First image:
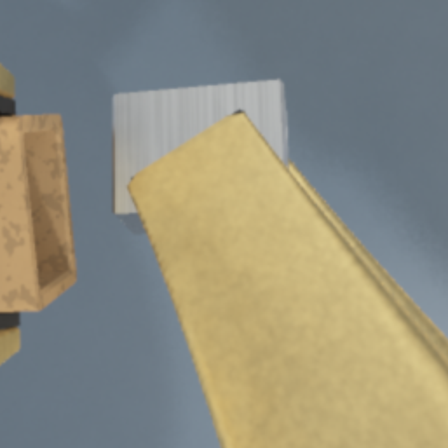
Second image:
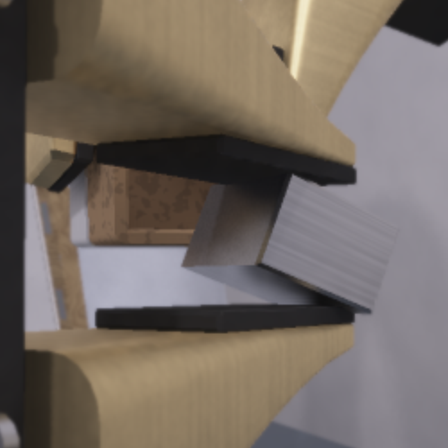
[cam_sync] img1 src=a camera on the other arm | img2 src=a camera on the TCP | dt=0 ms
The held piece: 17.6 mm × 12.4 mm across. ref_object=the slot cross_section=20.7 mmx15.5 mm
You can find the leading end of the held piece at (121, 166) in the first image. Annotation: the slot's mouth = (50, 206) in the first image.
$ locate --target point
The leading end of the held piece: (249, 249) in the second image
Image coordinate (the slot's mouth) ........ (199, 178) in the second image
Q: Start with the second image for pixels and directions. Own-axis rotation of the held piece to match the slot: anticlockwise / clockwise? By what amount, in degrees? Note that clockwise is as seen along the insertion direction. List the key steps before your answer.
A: Across its leading end, its midline runs from (236, 286) to (262, 213)
Matched to the slot, that would run from (249, 288) to (248, 210)
So it's rolled about 22° clockwise
=> anticlockwise, 22 deg
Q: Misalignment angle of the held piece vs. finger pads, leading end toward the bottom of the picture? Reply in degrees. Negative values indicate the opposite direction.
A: 0
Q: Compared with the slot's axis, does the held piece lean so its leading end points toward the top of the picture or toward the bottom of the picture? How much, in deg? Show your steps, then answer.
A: Leading end at (249, 249)
20 mm back along its center line: (317, 245)
If it were straight, that would be at (317, 245)
The difference has a component of 0.0 px toward the top of the picture
At about 7.74 px/mm, that's 0.0 / 7.74 = 0.0 mm
Its tail end leans asin(0.0 / 20) = 0° that way
=> 0 deg
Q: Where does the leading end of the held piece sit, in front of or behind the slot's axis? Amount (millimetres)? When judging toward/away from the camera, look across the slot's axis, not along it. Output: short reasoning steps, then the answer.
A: The second image: leading end at (249, 249), slot at (199, 178)
The first image: leading end at (121, 166), slot at (50, 206)
Let g be the gap along the axis, d the offset away from the second image's camera, and s the offset downward in the second image
s ≈ 11.5 mm
In the second image it looks 4.1 mm out along the axis: 0.39 g + 0.92 d - 0.1 s = 4.1
In the first image it looks 10.8 mm out along the axis: 0.95 g - 0.08 d + 0.29 s = 10.8
Solving: g = 8.1 mm, d = 2.3 mm
=> behind, 2.3 mm
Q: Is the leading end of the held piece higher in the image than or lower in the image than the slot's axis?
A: lower
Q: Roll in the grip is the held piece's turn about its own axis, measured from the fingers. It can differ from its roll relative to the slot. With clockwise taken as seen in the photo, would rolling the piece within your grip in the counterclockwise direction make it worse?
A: No
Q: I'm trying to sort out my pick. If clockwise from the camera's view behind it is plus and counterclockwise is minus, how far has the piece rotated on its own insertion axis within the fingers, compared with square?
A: 20°
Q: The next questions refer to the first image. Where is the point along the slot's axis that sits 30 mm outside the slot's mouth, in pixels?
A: (270, 193)
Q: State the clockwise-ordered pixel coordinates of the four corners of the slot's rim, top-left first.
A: (24, 133), (58, 129), (72, 269), (40, 292)
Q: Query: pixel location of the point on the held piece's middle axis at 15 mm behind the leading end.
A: (222, 159)
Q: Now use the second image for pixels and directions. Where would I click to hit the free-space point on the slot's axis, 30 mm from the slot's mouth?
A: (294, 156)
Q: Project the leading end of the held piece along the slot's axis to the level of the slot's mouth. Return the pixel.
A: (226, 250)
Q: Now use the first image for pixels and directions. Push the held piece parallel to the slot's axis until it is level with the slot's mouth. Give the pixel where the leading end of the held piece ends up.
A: (68, 170)
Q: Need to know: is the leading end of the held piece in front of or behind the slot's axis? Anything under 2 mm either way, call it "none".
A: behind
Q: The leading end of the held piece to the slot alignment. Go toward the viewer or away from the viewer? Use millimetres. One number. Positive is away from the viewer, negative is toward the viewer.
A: -10.6
